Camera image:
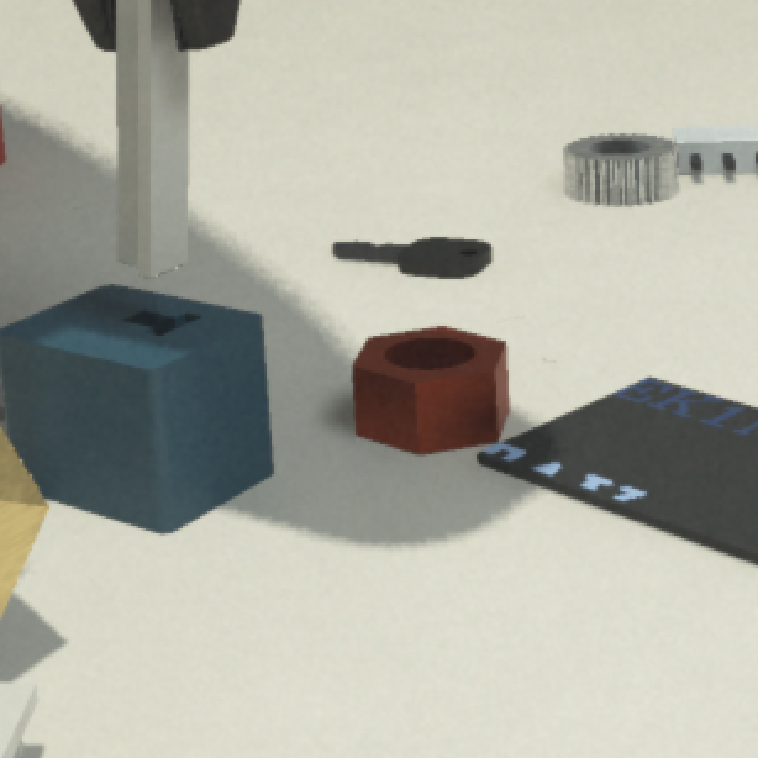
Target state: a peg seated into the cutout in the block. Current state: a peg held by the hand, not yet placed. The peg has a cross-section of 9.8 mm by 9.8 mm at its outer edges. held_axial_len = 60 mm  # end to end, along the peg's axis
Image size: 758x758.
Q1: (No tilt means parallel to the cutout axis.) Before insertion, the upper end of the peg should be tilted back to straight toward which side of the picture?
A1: Left
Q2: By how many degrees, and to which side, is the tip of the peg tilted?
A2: 5° to the left
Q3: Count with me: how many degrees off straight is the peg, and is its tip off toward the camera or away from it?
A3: 4 degrees, away from the camera.
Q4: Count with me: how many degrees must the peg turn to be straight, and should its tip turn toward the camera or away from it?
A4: 4 degrees, toward the camera.
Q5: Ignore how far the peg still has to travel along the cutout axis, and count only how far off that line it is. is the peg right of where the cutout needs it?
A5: no
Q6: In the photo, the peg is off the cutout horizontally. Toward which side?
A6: The left side
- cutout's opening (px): (157, 320)
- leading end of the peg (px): (147, 266)
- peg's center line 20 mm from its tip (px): (147, 155)
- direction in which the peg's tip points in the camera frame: [0.00, 0.96, 0.27]
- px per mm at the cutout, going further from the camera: 1.9
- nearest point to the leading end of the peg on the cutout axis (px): (152, 265)
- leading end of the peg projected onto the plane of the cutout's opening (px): (152, 321)
